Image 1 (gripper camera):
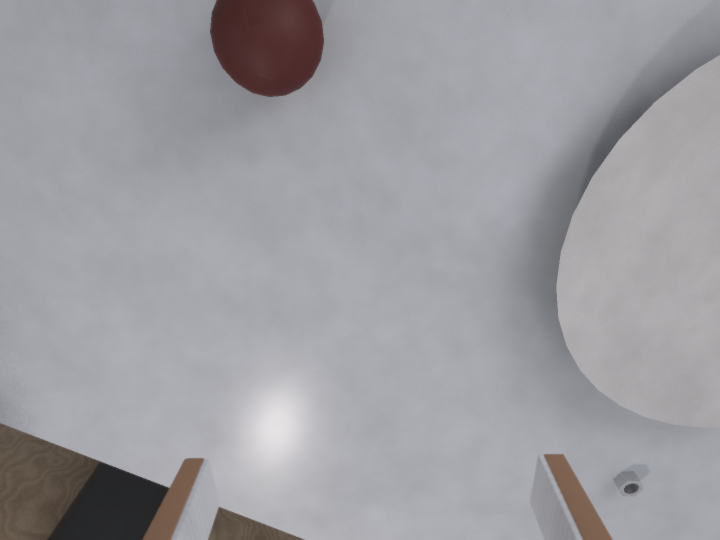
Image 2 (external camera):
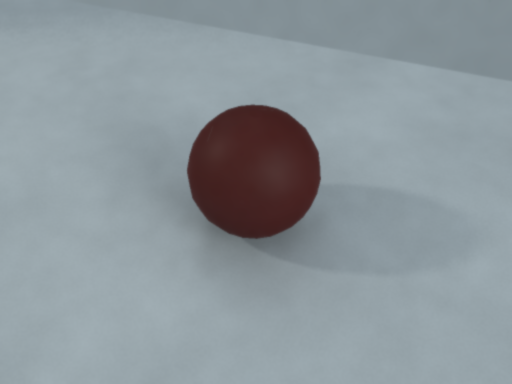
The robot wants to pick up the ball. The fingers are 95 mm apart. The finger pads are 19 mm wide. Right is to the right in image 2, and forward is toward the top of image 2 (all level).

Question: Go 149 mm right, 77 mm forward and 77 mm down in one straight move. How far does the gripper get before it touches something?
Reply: All the way
